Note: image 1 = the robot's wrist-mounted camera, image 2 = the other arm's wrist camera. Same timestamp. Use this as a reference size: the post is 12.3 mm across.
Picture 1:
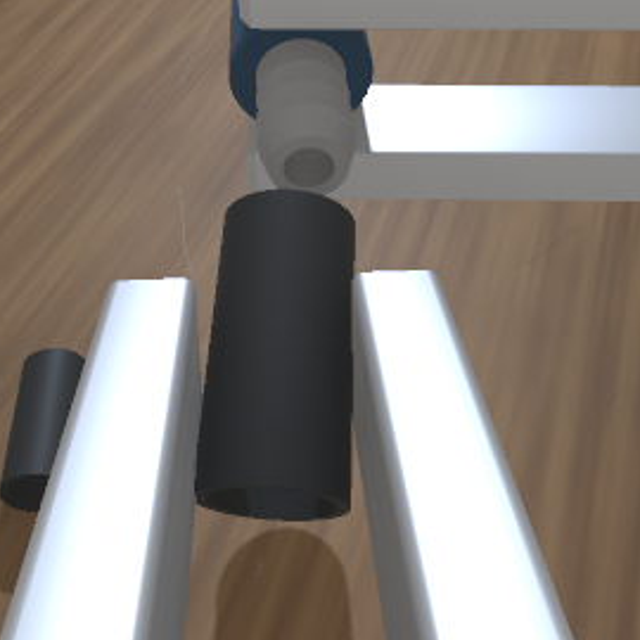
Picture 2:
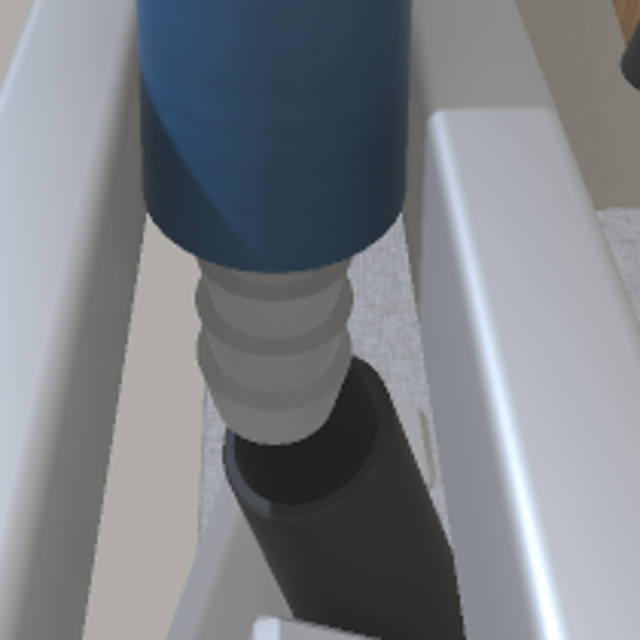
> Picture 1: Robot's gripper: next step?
Tilt the held piece's rear end 7° to the right and 18° nearer to the camera, pivoting on its leading end. Move the held piece 3 mm to the right and 3 mm nearer to the camera. Then push it straight on.
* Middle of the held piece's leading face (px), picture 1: (289, 220)
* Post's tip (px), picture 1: (308, 167)
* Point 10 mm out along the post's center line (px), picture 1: (314, 227)
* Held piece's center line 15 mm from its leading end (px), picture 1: (281, 350)
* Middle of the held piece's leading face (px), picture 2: (305, 427)
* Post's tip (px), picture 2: (274, 392)
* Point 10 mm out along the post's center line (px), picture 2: (274, 492)
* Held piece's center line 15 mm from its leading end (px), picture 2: (357, 544)
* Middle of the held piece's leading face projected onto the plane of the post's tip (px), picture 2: (306, 367)
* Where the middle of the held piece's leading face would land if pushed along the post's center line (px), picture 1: (287, 185)

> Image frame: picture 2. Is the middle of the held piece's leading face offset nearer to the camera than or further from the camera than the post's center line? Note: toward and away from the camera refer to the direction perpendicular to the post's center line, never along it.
Further
